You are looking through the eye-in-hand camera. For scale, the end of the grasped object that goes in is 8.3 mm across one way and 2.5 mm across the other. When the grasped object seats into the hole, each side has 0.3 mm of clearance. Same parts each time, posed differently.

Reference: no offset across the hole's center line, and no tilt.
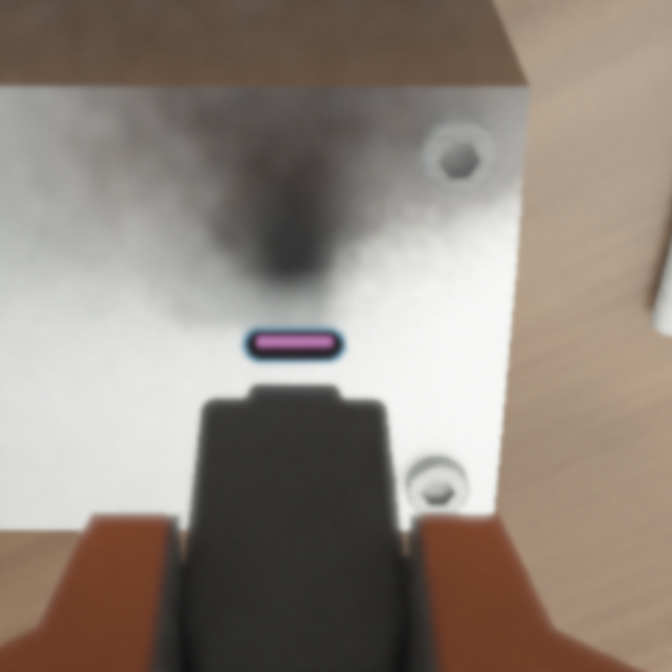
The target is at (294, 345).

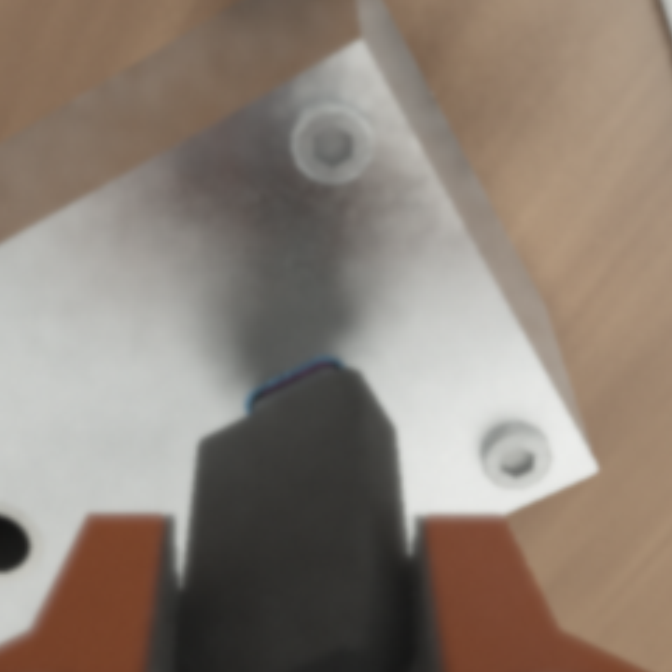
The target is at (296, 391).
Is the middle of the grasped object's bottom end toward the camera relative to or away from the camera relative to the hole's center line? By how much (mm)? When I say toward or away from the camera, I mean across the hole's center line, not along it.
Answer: 0.2 mm toward
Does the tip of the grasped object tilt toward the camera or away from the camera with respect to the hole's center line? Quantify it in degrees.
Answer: 0.1 deg toward
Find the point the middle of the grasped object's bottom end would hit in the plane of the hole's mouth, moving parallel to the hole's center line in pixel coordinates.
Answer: (297, 389)

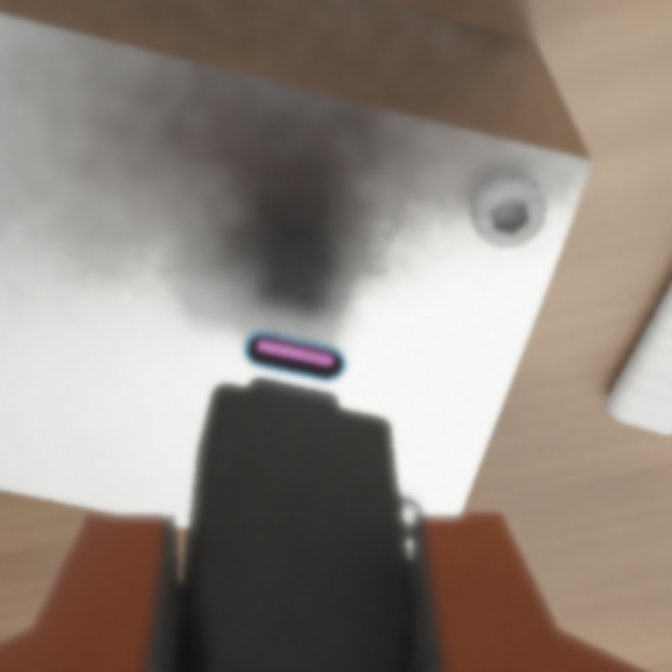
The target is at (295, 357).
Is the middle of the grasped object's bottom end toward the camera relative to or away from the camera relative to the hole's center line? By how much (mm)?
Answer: 0.0 mm
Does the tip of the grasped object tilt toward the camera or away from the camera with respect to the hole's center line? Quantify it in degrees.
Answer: 0.0 deg
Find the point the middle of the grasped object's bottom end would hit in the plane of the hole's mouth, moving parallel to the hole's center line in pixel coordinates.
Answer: (293, 357)

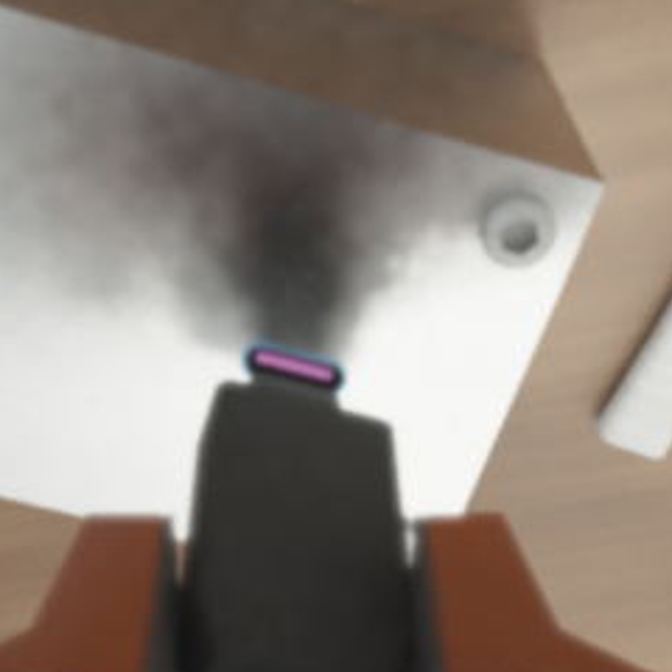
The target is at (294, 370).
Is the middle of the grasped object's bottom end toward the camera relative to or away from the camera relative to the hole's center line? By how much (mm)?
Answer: 0.0 mm
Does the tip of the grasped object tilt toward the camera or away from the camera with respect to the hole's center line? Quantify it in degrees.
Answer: 0.0 deg
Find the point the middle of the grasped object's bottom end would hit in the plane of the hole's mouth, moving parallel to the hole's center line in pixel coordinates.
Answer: (294, 370)

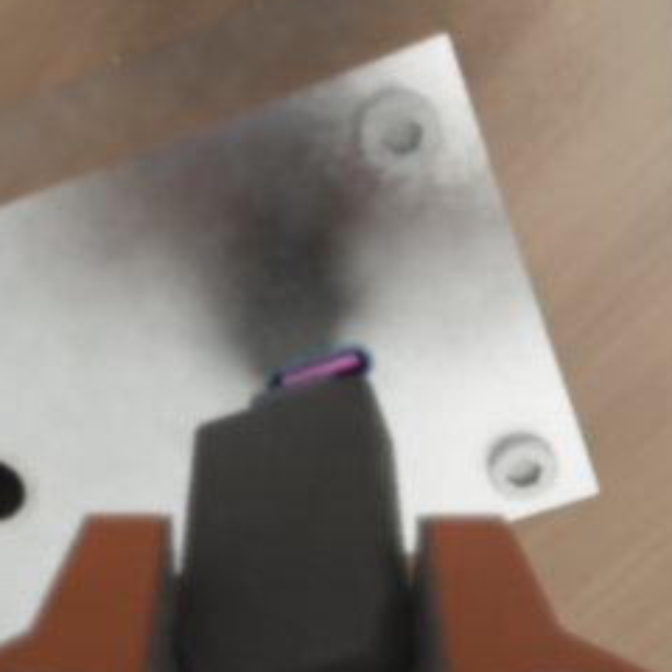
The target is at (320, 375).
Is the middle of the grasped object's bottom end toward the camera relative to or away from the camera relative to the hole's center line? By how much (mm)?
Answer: 0.6 mm away
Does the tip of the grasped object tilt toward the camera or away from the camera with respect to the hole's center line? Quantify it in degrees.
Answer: 1.3 deg toward
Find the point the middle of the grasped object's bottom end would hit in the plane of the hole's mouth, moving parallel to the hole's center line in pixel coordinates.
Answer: (294, 381)

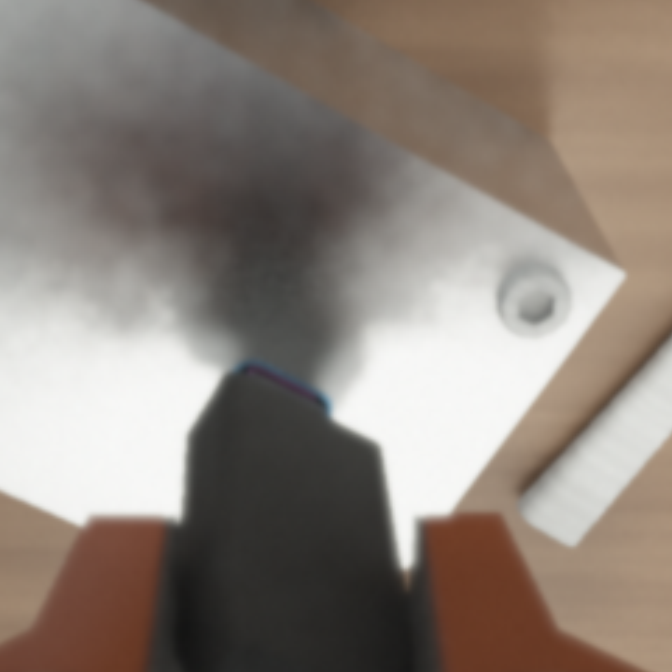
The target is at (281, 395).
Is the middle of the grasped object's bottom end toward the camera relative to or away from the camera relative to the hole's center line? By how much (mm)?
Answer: 0.2 mm toward
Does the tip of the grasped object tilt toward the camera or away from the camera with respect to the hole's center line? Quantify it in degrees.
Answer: 0.1 deg toward
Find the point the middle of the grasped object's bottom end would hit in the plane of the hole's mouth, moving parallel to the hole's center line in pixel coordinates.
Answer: (281, 393)

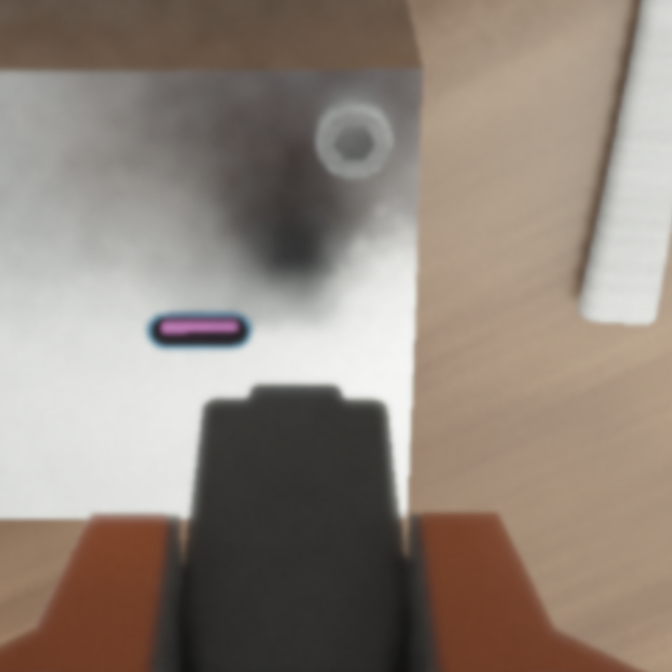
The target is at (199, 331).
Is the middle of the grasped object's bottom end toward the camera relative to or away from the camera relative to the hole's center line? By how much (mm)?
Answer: 0.7 mm away
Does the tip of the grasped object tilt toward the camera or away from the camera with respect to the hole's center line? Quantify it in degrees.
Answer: 0.0 deg
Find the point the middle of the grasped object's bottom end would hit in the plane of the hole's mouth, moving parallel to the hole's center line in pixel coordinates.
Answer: (295, 343)

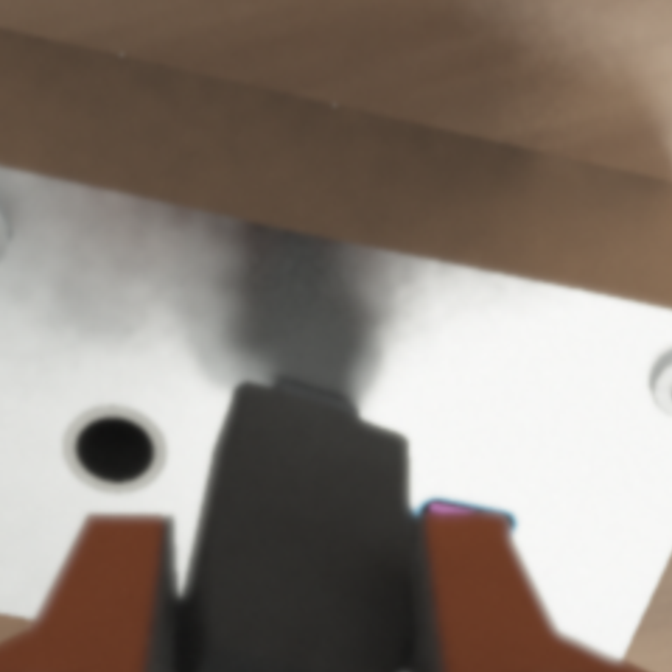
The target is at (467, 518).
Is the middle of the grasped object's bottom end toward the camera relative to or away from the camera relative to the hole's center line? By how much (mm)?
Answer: 13.7 mm toward
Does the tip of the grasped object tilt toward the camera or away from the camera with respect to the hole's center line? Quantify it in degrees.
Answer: 2.4 deg away
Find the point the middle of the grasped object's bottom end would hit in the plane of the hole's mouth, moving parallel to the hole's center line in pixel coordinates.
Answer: (314, 401)
